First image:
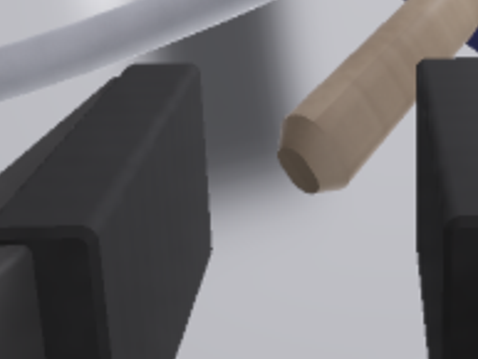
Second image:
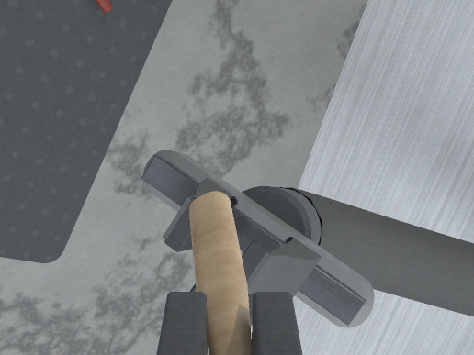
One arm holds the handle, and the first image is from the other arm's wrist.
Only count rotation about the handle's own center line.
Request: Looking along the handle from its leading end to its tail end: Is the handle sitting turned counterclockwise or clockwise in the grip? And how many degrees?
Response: Clockwise, 25.6 degrees
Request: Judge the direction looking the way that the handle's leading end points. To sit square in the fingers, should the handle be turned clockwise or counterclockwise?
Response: Clockwise
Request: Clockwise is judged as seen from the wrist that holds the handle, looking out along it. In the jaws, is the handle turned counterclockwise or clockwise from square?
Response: Counterclockwise
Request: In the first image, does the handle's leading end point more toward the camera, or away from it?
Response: Toward
